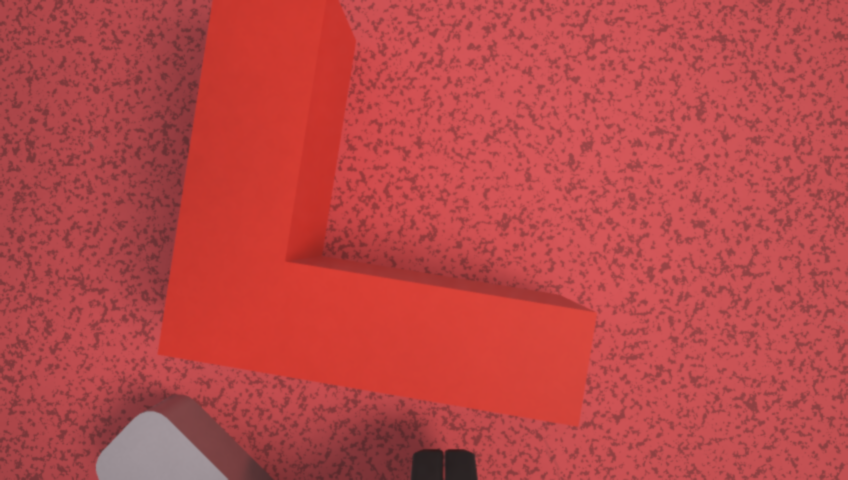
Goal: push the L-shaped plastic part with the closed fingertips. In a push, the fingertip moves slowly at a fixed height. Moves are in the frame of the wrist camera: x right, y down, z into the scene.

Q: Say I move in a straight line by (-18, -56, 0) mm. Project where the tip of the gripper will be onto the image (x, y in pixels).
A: (363, 215)

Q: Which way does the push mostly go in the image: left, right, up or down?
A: up

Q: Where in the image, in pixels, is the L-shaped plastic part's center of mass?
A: (340, 243)

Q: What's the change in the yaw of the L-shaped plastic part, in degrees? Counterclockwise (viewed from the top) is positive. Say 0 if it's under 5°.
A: 16
